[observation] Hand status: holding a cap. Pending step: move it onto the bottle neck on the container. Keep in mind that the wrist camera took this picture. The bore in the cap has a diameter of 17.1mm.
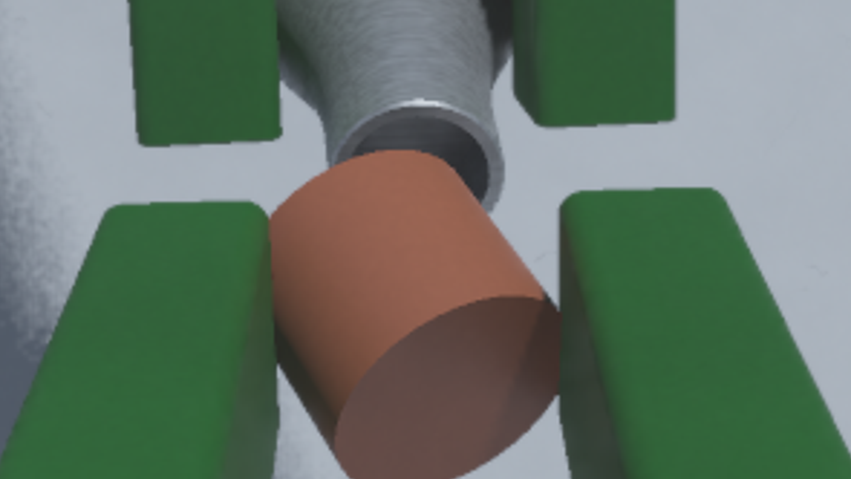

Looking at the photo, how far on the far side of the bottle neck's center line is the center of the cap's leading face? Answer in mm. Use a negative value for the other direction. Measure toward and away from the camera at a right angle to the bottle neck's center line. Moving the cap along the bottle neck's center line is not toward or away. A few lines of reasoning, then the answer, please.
Leading end at (354, 247), bottle neck at (417, 179)
Gap along the axis ≈ 11.3 mm
Pushed straight on, it lands at (347, 174)
Its miss has a component of 13.9 px towards the camera
Scale that way ≈ 10.0 px/mm
Offset = 13.9 / 10.0 = 1.4 mm
So: -1.4
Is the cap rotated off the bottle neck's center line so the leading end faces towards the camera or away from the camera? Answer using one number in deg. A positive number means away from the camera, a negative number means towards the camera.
-15
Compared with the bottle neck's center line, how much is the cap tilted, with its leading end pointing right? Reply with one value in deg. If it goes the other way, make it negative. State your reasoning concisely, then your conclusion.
Leading end at (354, 247)
10 mm back along its center line: (410, 330)
If it were straight, that would be at (361, 318)
The difference has a component of 47.3 px right
At about 12.97 px/mm, that's 47.3 / 12.97 = 3.6 mm
Its rear end leans asin(3.6 / 10) = 21° that way, so its leading end points left
So: -21
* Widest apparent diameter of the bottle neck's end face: 177 px
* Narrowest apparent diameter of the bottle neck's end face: 150 px
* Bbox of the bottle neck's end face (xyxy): [329, 102, 504, 253]
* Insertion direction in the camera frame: [-0.07, -0.55, 0.83]
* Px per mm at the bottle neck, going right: 11.7
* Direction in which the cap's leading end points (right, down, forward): [-0.45, -0.64, 0.62]
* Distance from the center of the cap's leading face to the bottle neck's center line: 6.1 mm
